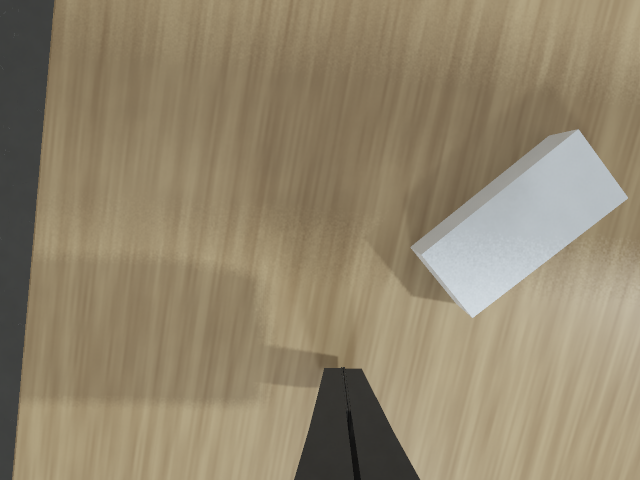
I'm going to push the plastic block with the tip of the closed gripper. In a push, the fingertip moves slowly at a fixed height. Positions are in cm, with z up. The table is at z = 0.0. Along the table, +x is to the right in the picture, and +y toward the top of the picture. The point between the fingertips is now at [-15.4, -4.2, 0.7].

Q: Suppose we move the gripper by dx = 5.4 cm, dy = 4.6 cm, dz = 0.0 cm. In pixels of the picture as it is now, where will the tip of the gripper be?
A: [489, 266]

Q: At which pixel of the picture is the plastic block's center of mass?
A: [511, 224]

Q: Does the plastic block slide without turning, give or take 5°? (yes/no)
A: no
